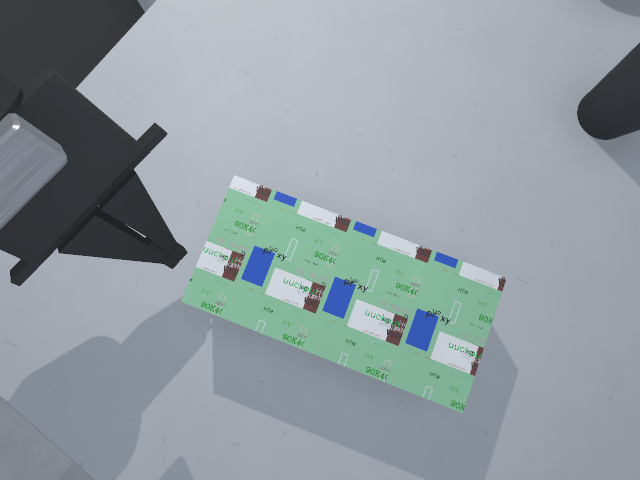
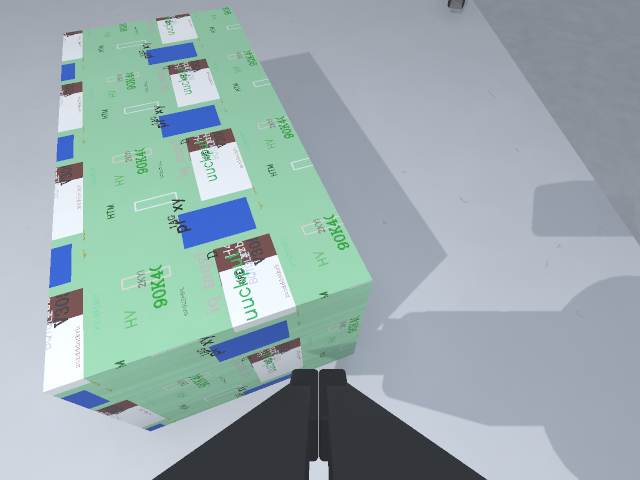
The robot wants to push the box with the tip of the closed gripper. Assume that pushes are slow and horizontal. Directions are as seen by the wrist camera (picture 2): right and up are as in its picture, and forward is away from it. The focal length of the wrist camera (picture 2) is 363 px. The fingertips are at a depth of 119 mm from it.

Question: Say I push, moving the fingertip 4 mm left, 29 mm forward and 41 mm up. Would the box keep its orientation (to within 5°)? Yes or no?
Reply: No
